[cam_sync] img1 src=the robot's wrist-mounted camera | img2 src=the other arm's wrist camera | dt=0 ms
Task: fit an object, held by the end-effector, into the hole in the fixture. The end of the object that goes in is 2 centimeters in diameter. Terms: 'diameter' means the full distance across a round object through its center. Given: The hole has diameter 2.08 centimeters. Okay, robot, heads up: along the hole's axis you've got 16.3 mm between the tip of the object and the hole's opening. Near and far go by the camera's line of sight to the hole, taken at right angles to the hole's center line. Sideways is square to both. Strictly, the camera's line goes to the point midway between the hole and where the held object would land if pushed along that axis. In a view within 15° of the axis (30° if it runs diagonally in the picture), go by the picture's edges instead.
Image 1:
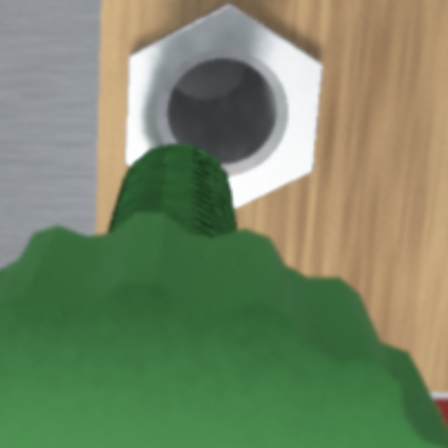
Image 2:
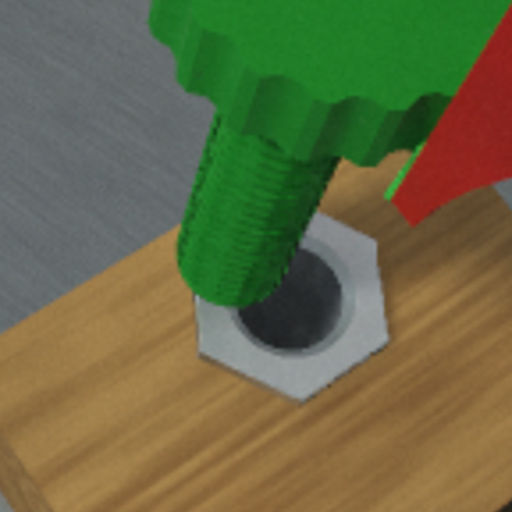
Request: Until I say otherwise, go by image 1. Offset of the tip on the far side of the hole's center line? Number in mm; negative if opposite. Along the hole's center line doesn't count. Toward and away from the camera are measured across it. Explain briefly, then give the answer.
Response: Image 1: tip at [175, 196], hole at [222, 114]
Image 2: tip at [230, 257], hole at [290, 293]
Let g be the gap along the axis, d the offset away from image 1's camera, and s the offset to the right in image 1
s ≈ -10.6 mm
In image 1 it looks 11.3 mm out along the axis: 0.25 g + 0.96 d + 0.12 s = 11.3
In image 2 it looks 0.0 mm out along the axis: 0.36 g - 0.91 d - 0.21 s = 0.0
Solving: g = 16.2 mm, d = 8.9 mm
=> +8.9
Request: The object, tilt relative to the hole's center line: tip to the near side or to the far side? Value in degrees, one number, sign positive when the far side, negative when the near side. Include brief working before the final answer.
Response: Tip at [175, 196]
50 mm back along its center line: [165, 316]
If it were straight, that would be at [183, 330]
The difference has a component of 16.5 px to the near side
At about 7.57 px/mm, that's 16.5 / 7.57 = 2.2 mm
Its back end leans asin(2.2 / 50) = 3° that way, so its tip points to the far side
=> +3
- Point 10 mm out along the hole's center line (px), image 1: [226, 128]
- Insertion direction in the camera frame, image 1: [0.03, -0.28, 0.96]
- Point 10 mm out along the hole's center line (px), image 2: [301, 276]
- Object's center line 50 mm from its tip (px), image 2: [282, 123]
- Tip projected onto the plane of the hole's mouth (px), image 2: [217, 287]
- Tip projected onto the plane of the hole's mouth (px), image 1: [174, 168]
